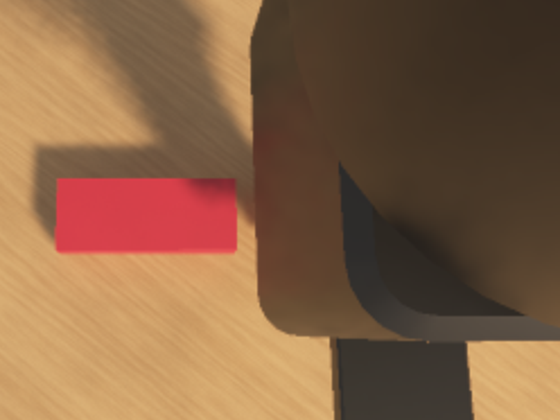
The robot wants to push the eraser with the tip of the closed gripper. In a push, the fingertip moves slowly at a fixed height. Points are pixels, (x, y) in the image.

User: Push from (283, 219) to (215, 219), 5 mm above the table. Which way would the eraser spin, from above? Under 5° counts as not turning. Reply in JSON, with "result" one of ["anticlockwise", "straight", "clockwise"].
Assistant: {"result": "straight"}
